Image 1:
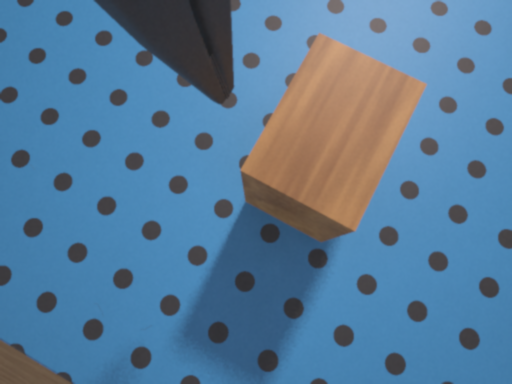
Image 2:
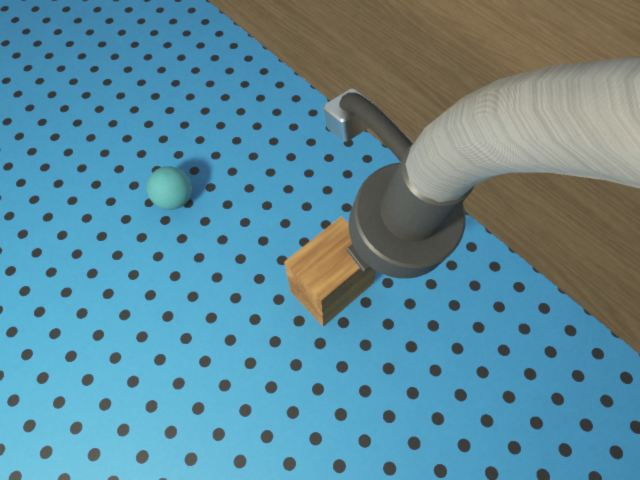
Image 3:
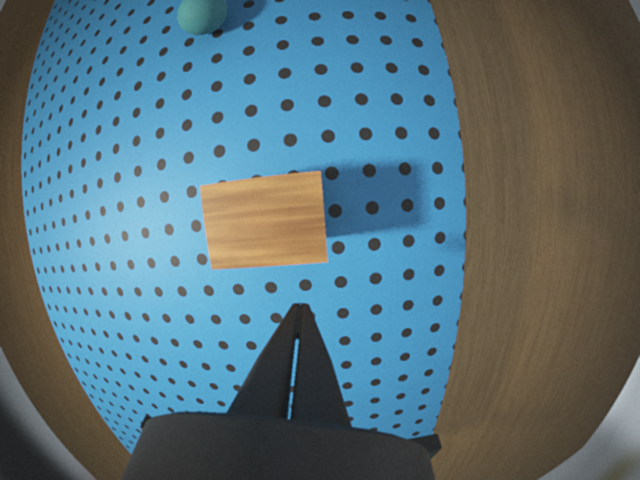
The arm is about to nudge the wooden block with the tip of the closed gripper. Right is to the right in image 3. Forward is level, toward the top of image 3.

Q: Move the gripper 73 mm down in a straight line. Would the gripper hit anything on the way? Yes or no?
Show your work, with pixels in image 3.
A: Path of the gripper's tip: [300, 305] to [307, 266]
Height above the table: 109 mm to 37 mm
Nothing is in the way.
Answer: No
